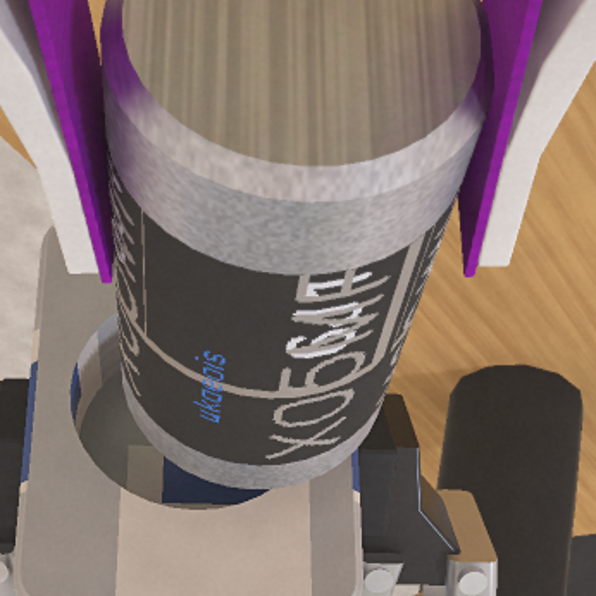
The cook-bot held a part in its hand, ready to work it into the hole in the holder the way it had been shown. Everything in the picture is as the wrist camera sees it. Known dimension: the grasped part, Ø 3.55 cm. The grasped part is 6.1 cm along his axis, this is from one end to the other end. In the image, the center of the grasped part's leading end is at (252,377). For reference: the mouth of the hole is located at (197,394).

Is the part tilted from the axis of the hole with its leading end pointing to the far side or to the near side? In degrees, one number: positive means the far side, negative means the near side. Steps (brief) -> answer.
Leading end at (252,377)
50 mm back along its center line: (289,115)
If it were straight, that would be at (289,115)
The difference has a component of 0.0 px to the far side
At about 8.07 px/mm, that's 0.0 / 8.07 = 0.0 mm
Its back end leans asin(0.0 / 50) = 0° that way
So: 0
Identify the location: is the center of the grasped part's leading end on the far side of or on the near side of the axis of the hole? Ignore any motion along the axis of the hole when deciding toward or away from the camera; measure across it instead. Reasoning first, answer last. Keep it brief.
Leading end at (252,377), hole at (197,394)
Gap along the axis ≈ 10.4 mm
Pushed straight in, it lands at (247,413)
Its miss has a component of 14.2 px to the near side
Scale that way ≈ 6.05 px/mm
Offset = 14.2 / 6.05 = 2.3 mm
So: Near side
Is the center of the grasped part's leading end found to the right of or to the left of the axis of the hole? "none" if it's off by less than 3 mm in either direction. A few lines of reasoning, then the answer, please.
Leading end at (252,377), hole at (197,394)
Gap along the axis ≈ 10.4 mm
Pushed straight in, it lands at (247,413)
Its miss has a component of 52.2 px right
Scale that way ≈ 6.88 px/mm
Offset = 52.2 / 6.88 = 7.6 mm
So: Right
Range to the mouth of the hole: 16.7 cm
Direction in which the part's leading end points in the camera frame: [-0.06, 0.39, 0.92]
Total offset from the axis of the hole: 7.9 mm
